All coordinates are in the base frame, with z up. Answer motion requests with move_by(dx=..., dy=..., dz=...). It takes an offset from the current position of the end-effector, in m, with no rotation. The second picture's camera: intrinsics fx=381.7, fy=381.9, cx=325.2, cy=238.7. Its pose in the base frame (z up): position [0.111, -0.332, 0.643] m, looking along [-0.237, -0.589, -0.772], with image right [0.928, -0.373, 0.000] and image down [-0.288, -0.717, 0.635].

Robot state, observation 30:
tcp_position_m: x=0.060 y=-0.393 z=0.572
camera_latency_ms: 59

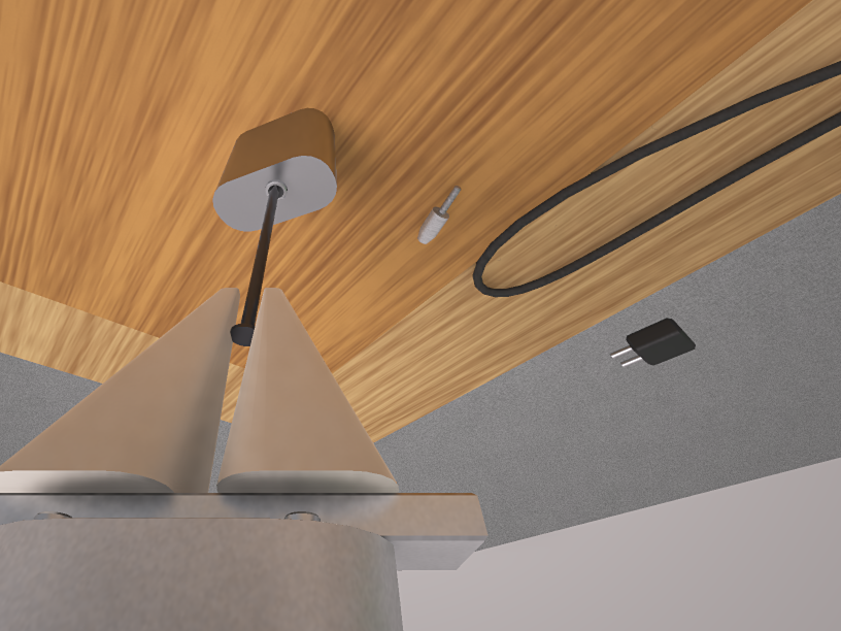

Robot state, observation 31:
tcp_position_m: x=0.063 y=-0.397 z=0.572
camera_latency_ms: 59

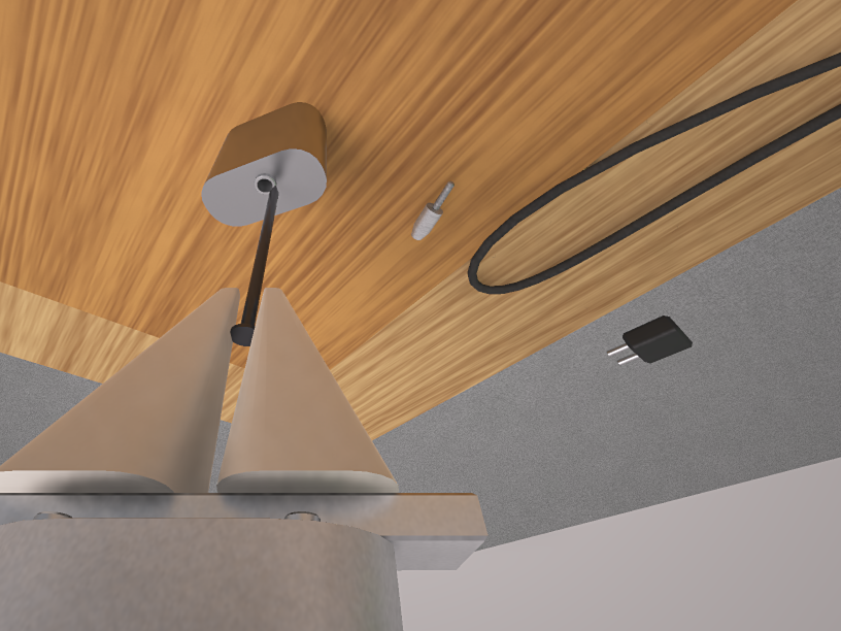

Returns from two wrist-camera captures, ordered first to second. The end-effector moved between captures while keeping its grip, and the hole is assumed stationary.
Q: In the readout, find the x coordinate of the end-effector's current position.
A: 0.063

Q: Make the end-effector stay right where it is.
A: move_by(dx=0.000, dy=0.000, dz=0.000)

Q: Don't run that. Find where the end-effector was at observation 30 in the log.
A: x=0.060 y=-0.393 z=0.572

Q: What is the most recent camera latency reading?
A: 59 ms
